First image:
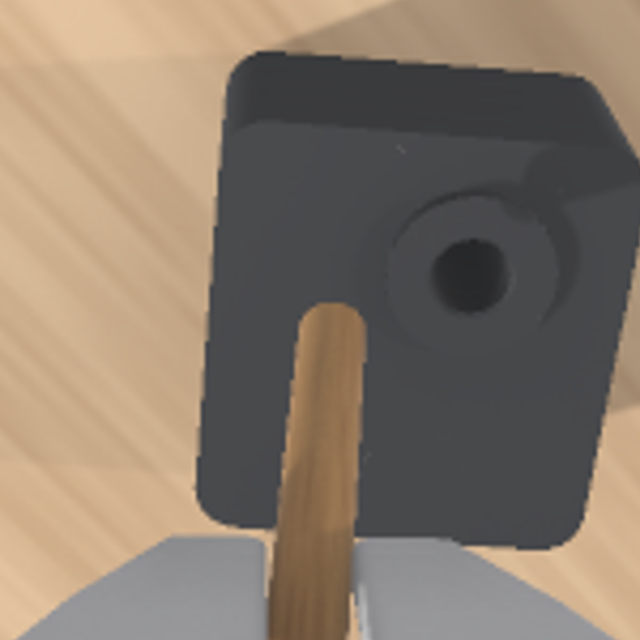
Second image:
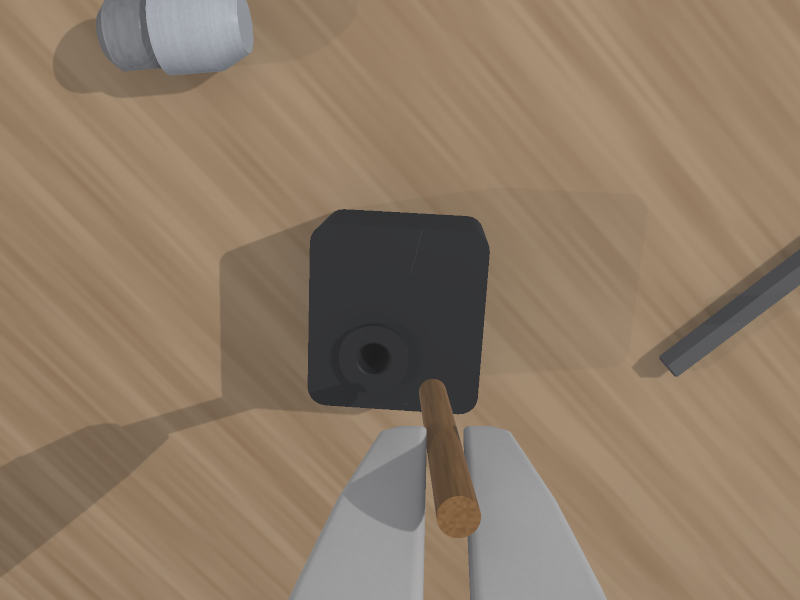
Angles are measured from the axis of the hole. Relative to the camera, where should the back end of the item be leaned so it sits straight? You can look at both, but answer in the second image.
Away from the camera
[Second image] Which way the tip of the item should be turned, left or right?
It should be turned to the right.
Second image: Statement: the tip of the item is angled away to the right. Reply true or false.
false
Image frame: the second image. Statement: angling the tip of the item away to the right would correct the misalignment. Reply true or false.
true
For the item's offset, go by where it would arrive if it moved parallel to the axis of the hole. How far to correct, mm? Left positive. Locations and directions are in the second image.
14.5 mm
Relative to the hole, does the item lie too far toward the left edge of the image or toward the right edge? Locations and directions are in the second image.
It lies too far toward the right edge.
